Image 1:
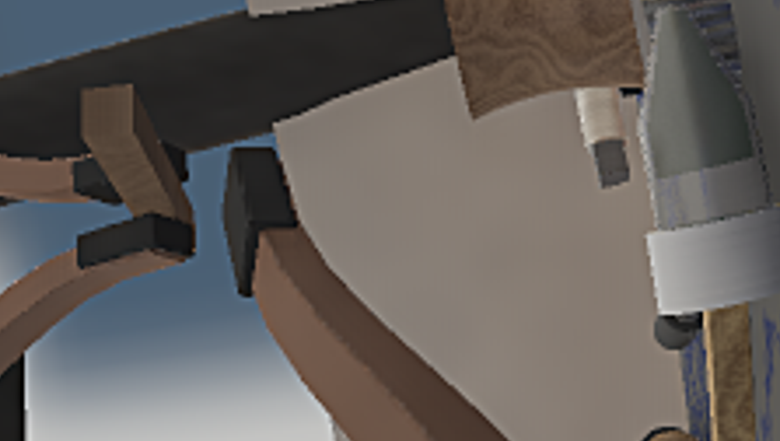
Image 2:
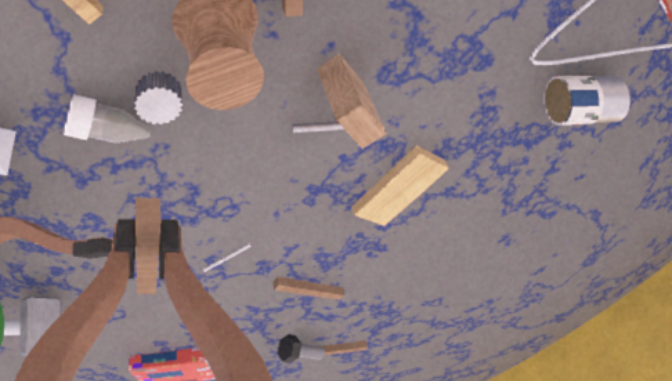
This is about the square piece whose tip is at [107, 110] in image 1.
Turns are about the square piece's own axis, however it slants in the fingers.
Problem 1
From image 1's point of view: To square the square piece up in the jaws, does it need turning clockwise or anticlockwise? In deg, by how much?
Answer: anticlockwise, 2°
